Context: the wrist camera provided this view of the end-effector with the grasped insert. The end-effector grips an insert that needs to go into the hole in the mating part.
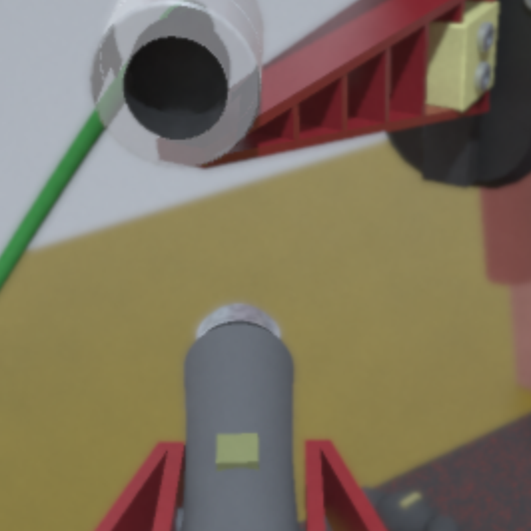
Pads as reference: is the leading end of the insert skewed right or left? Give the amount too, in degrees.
left, 2°

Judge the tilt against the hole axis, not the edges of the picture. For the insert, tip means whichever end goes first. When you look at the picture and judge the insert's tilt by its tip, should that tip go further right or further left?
The tip should go further right.

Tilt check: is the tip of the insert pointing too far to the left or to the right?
left

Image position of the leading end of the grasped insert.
(238, 334)

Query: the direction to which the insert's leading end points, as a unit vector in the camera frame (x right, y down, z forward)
[-0.03, -0.63, 0.77]

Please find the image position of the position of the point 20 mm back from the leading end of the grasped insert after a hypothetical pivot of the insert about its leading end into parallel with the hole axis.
(232, 424)

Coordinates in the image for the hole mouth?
(175, 89)

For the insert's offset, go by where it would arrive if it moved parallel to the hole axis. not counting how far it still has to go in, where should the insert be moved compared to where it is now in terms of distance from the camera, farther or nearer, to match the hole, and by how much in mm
nearer, 28.9 mm

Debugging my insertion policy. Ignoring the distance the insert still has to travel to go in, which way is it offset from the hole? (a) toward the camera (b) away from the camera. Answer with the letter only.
b

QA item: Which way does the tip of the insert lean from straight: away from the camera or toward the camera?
The tip leans 2° toward the camera.

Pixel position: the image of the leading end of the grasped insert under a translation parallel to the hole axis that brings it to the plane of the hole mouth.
(241, 295)

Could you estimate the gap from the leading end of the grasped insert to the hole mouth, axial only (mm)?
10.2 mm
